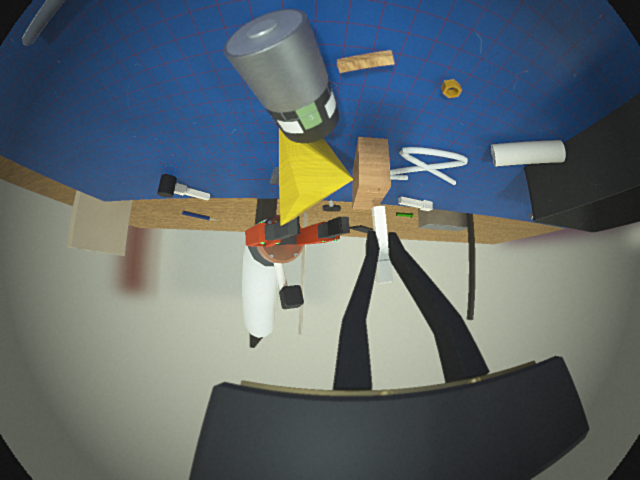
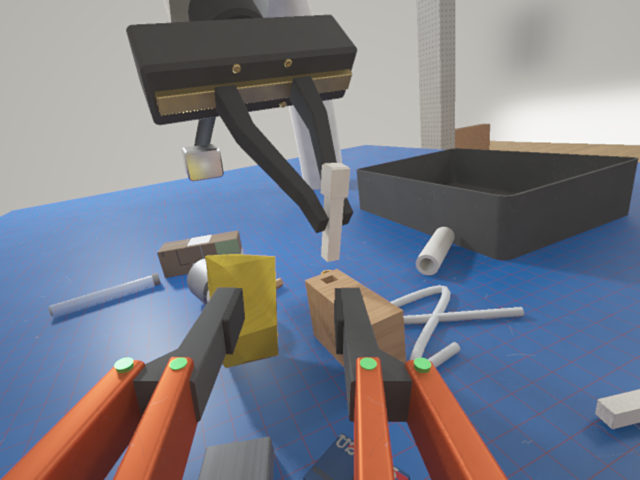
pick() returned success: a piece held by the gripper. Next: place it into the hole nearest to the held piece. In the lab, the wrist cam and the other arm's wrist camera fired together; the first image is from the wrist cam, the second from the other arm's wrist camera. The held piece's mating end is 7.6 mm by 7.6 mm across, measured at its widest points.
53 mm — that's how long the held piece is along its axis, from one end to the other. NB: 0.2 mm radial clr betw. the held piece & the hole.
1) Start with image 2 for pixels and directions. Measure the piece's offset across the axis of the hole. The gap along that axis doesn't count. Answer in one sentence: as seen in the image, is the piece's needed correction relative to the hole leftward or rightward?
Its needed correction is leftward.

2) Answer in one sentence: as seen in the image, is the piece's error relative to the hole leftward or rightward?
Its error is rightward.

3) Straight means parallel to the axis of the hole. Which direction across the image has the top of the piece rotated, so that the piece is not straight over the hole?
Right

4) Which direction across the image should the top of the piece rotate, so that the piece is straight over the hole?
Left

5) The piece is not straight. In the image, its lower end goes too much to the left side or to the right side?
left

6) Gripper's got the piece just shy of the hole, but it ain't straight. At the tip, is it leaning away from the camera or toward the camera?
Away
